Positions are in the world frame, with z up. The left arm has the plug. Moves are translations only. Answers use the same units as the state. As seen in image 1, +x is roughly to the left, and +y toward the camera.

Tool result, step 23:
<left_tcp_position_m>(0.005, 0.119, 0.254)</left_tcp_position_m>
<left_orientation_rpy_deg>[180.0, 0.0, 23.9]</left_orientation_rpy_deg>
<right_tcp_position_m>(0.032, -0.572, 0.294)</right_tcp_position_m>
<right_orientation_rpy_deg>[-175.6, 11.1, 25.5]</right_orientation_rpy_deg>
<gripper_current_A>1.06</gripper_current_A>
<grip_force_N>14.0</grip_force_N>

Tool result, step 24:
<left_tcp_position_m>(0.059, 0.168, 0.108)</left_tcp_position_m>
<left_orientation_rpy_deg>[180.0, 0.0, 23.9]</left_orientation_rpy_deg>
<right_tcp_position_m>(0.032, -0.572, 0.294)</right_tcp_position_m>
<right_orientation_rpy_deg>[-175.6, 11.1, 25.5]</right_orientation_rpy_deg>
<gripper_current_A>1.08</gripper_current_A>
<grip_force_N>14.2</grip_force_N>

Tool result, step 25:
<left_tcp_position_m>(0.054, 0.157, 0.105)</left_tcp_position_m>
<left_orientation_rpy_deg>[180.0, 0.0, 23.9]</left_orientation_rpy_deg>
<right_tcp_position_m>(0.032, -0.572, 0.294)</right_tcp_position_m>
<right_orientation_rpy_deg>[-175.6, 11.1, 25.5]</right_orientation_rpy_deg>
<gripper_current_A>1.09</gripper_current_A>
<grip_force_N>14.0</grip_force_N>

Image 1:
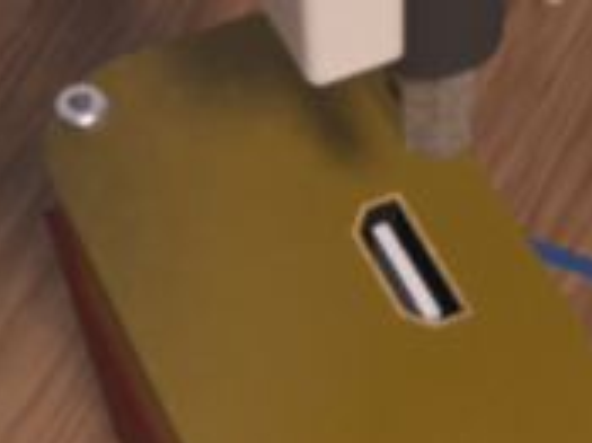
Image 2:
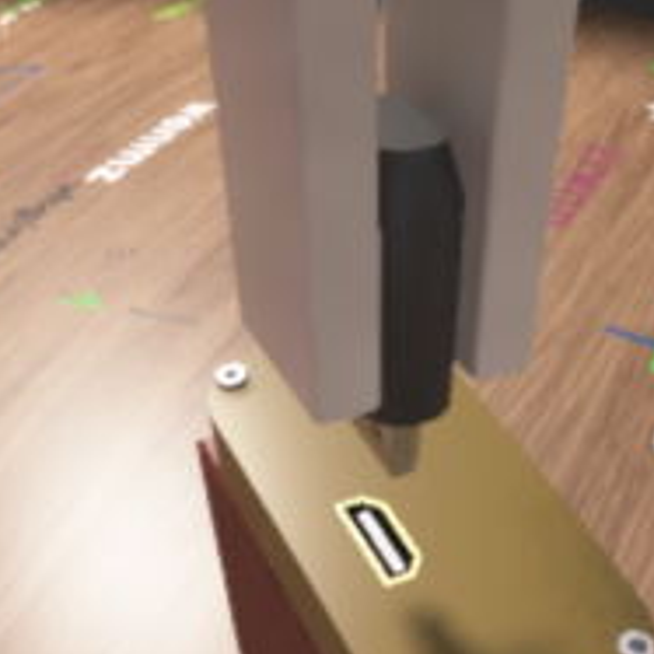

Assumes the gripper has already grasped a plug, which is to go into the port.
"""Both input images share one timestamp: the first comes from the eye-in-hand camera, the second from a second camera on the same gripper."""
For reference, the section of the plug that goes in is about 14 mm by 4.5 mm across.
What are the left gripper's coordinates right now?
(0.054, 0.157, 0.105)

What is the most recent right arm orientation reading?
[-175.6, 11.1, 25.5]
